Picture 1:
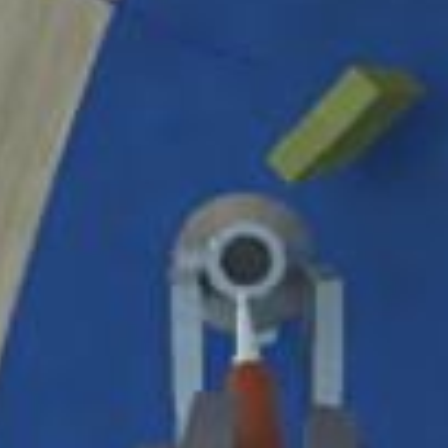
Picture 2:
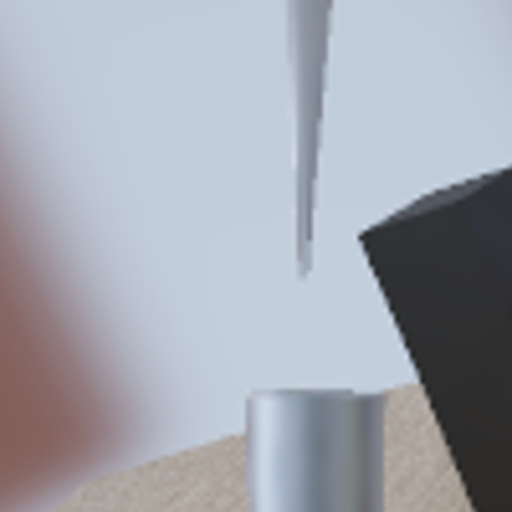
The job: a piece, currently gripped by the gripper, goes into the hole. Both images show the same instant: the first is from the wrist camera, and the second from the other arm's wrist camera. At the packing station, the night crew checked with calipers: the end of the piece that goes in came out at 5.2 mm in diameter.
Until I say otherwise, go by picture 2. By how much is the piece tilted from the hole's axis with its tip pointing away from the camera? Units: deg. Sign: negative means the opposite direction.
24
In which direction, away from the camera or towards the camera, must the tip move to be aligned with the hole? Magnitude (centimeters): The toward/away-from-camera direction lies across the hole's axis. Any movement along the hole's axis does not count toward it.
Away, 0.7 cm
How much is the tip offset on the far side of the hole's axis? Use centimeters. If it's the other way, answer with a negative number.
-0.7
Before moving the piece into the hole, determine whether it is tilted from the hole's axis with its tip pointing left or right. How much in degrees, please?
Left, 1°
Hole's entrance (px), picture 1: (246, 260)
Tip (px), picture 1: (241, 294)
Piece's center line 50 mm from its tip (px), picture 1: (255, 425)
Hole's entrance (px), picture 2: (315, 392)
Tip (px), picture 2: (303, 277)
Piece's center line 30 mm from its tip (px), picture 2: (307, 25)
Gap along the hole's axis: 1.4 cm
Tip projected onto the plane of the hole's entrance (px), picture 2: (303, 394)
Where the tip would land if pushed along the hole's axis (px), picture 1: (241, 292)
